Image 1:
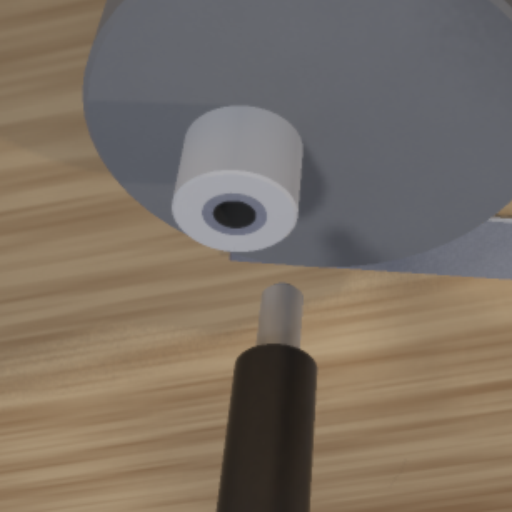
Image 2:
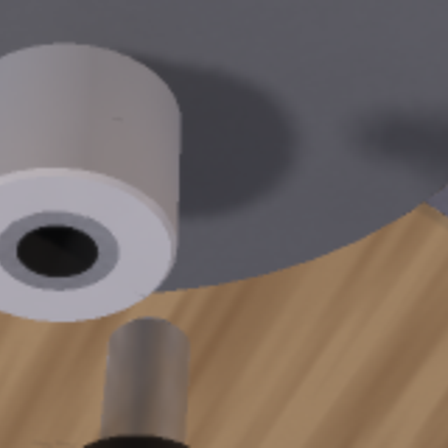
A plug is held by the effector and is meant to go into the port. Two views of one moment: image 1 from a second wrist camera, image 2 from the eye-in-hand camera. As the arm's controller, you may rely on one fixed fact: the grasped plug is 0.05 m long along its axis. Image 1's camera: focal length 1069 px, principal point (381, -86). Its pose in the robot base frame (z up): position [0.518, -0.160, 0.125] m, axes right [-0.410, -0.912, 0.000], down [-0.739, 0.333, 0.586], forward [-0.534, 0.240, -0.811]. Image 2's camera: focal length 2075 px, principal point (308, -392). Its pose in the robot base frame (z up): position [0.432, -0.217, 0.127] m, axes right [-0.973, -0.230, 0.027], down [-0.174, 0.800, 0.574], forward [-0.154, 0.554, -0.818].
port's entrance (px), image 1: (234, 214)
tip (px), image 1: (282, 292)
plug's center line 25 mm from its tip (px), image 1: (265, 483)
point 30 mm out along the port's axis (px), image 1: (205, 429)
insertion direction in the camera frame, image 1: [0.00, -0.59, 0.81]
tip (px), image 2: (150, 335)
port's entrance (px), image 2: (57, 251)
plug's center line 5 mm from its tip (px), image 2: (145, 400)
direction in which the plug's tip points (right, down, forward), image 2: [0.00, -0.56, 0.83]
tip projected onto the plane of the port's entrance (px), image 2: (154, 217)
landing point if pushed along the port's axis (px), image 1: (288, 231)

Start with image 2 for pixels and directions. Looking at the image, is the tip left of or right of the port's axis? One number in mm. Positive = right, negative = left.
6.8

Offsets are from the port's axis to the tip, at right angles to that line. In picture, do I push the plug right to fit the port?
No

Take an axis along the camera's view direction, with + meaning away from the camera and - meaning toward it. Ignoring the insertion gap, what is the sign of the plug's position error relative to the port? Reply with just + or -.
-

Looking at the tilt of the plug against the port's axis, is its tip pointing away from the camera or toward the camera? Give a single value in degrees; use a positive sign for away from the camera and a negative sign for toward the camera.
1

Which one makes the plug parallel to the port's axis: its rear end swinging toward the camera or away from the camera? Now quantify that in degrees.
away, 1 degree

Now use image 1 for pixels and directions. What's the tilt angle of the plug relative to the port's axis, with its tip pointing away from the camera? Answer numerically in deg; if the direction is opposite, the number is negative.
2
